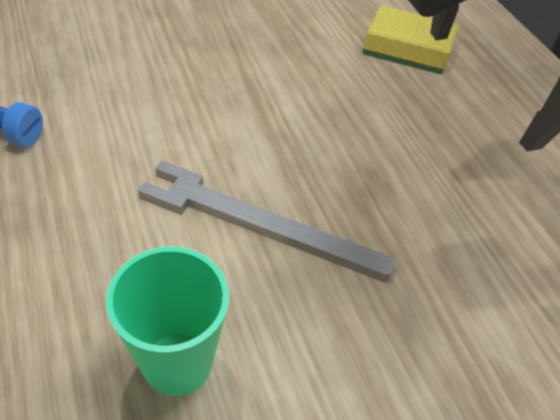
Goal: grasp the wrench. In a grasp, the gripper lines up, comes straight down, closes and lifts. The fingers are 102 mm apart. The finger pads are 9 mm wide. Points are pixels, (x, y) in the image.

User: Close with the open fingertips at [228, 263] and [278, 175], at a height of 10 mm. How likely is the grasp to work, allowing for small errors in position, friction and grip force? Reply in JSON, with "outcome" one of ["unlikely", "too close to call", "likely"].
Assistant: {"outcome": "too close to call"}
